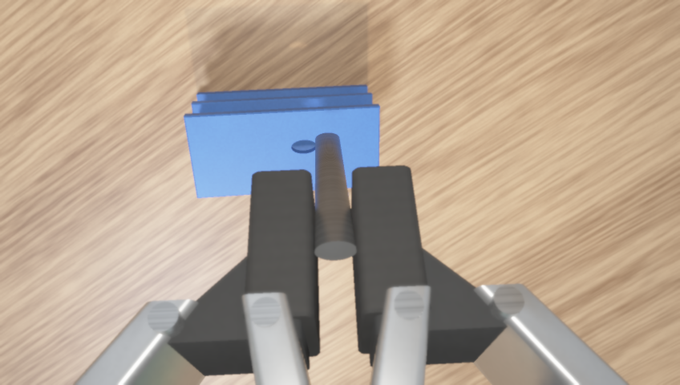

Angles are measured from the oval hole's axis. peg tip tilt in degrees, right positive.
3
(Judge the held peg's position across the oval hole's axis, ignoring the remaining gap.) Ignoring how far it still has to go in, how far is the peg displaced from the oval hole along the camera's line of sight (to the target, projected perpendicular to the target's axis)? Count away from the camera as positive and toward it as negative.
-5 mm
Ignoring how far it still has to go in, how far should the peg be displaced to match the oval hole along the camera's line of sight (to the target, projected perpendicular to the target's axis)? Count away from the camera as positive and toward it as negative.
+5 mm
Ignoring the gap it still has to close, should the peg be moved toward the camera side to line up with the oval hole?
No
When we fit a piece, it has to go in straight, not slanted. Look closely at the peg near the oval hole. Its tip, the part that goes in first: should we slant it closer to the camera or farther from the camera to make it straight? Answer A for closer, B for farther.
A
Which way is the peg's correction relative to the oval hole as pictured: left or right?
Left
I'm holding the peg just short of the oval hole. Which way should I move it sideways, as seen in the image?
Left.
